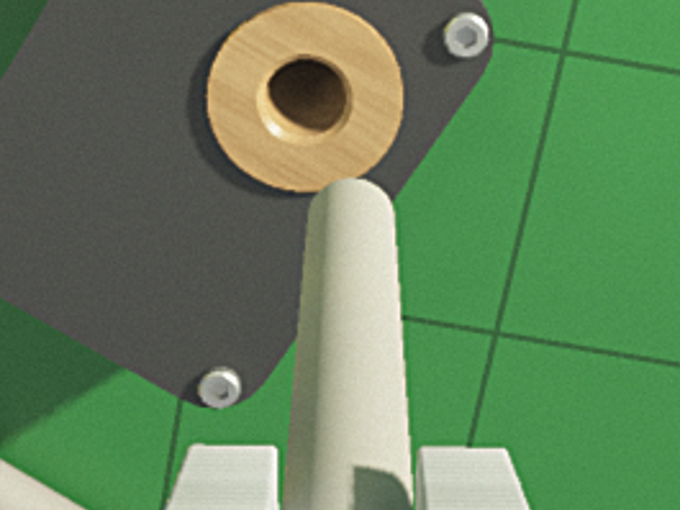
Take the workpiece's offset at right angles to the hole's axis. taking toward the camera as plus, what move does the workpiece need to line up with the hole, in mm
+5.1 mm
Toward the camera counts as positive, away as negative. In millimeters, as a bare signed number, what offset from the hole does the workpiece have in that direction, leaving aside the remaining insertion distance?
-5.1
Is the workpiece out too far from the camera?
Yes
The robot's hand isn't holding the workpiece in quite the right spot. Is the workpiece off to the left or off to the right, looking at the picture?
It's off to the right.
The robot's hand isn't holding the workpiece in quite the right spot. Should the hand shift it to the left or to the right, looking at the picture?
It should shift it to the left.
